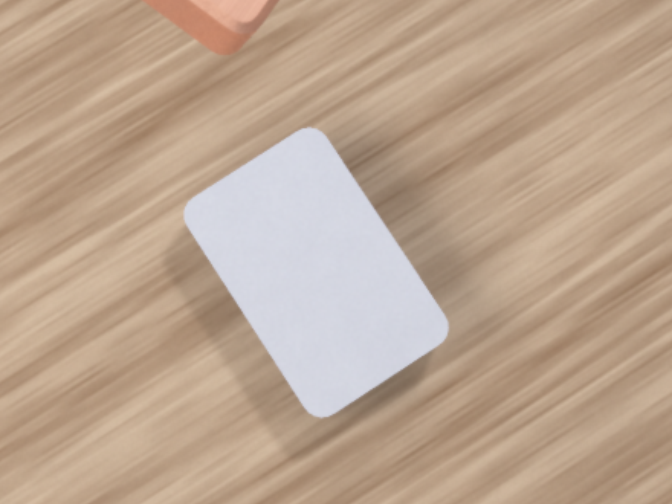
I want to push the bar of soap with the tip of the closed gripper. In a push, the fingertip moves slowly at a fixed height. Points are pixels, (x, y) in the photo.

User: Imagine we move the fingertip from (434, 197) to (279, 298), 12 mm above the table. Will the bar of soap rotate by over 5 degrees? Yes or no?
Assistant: No
